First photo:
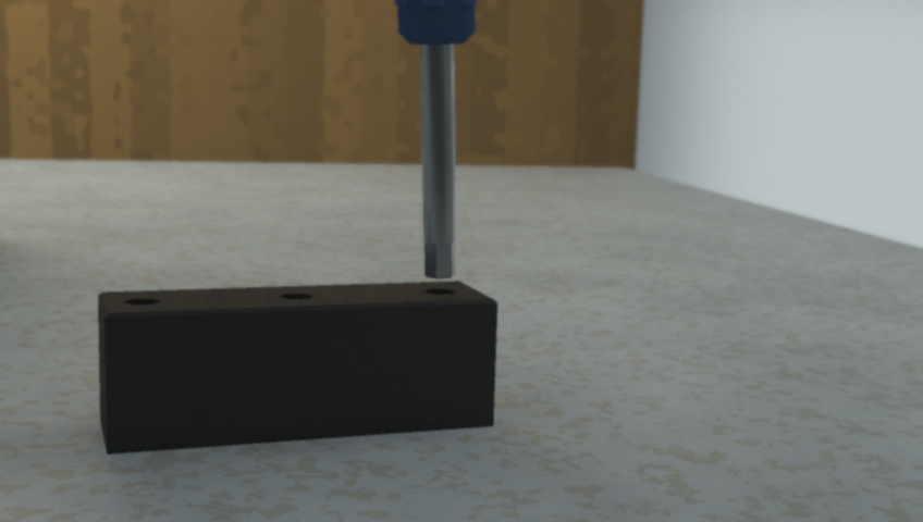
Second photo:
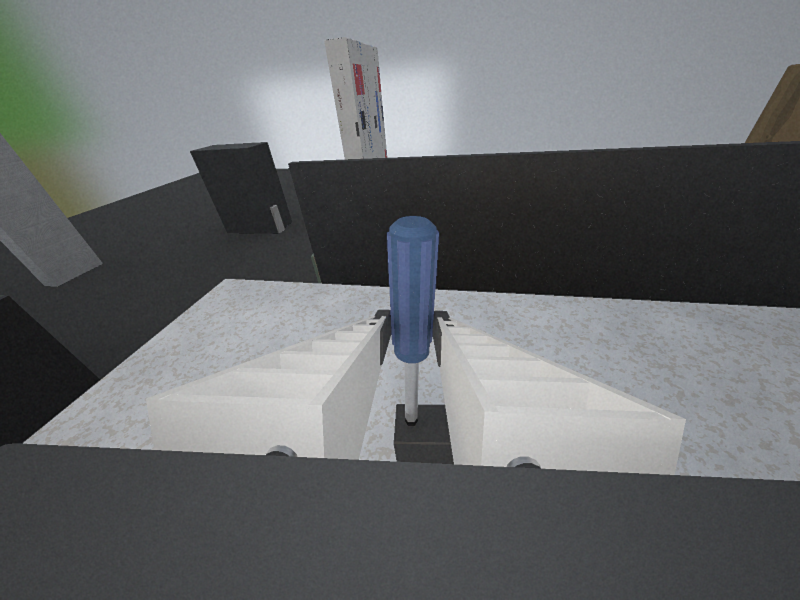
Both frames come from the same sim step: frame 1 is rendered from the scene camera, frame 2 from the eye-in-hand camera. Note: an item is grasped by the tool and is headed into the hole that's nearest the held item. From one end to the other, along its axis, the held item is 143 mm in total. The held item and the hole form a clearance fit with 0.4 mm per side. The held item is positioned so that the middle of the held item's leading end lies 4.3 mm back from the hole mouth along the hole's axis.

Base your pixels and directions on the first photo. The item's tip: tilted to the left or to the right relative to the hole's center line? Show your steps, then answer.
Tip at (440, 276)
50 mm back along its center line: (437, 94)
If it were straight, that would be at (444, 93)
The difference has a component of 7.4 px to the left
At about 3.72 px/mm, that's 7.4 / 3.72 = 2.0 mm
Its top leans asin(2.0 / 50) = 2° that way, so its tip points to the right
Answer: Right
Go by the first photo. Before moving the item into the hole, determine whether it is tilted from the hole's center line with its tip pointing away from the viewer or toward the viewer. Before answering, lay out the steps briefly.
If it were straight, the item would be seen about 80° from end-on
It's seen about 77° from end-on
Its top leans 80 - 77 = 3° toward the viewer, so its tip points away from the viewer
Answer: Away
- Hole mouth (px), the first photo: (439, 291)
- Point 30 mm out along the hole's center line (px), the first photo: (442, 183)
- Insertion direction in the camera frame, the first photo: [-0.03, 0.99, 0.16]
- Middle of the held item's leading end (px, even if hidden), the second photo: (411, 417)
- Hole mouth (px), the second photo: (411, 420)
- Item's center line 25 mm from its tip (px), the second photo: (411, 395)
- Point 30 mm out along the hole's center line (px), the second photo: (409, 395)
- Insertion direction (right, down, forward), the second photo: [0.07, 0.80, 0.60]
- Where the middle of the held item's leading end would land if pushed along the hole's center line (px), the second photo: (411, 420)
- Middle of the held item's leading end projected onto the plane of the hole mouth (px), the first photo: (439, 291)
